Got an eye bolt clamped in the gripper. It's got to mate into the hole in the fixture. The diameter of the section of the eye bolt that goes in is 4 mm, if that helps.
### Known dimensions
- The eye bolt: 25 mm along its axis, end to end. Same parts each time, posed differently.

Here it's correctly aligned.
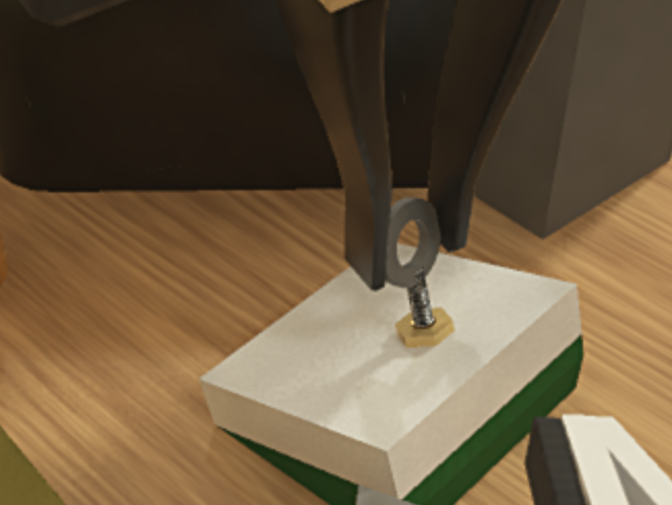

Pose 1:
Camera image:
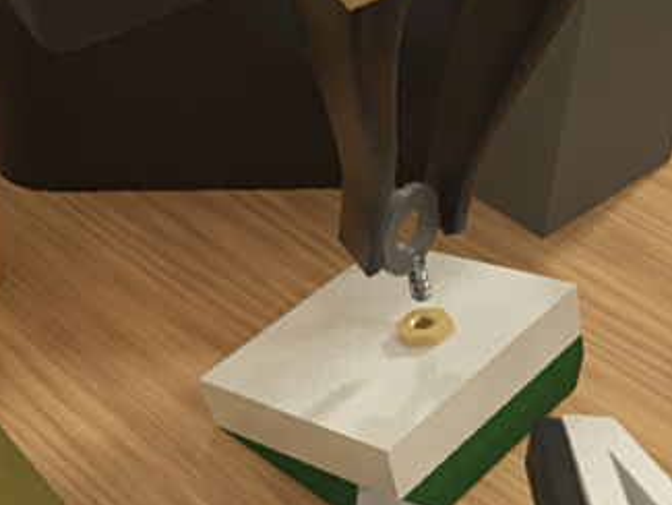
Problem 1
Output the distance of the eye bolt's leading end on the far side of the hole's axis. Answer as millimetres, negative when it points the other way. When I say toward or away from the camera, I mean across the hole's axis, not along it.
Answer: -1.8
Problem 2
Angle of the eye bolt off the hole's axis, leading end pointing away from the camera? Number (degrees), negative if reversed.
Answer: 17
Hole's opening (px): (423, 322)

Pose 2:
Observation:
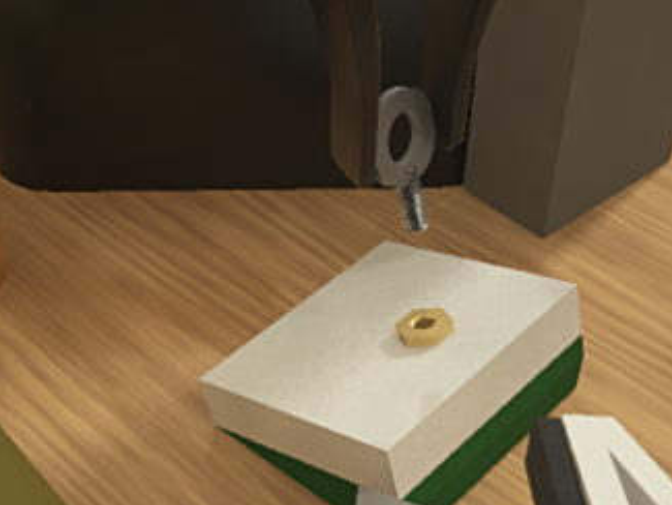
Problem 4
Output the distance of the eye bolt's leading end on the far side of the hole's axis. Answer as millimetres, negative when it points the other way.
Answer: -3.7
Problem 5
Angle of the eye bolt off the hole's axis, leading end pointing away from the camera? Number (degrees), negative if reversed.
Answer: 0
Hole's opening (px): (423, 322)

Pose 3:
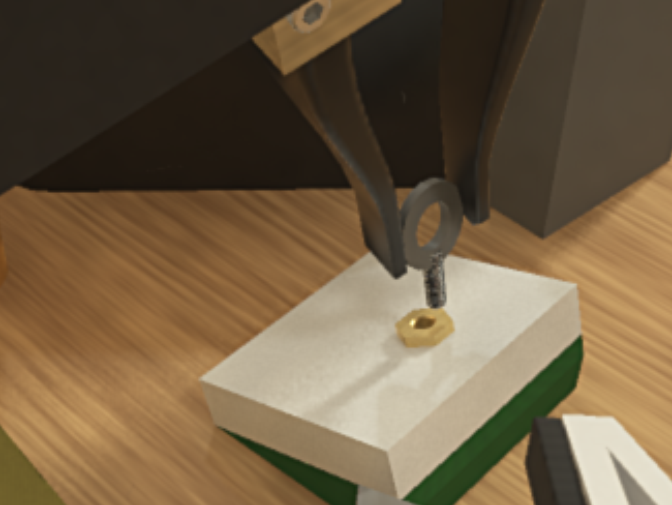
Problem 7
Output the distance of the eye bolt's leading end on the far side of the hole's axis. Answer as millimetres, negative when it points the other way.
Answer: -1.1
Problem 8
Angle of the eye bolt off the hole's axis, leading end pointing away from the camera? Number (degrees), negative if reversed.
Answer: 4
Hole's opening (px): (423, 322)

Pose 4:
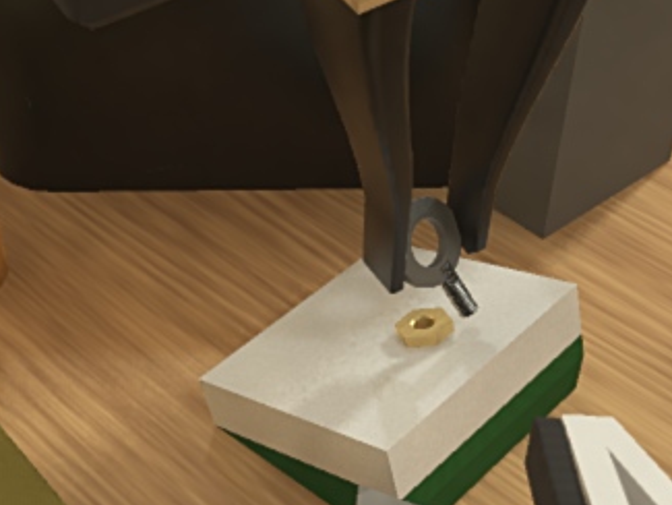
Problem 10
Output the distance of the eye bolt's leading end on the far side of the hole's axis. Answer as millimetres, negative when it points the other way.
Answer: -0.8
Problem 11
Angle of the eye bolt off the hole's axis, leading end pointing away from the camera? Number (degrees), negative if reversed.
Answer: -1
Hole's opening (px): (423, 322)
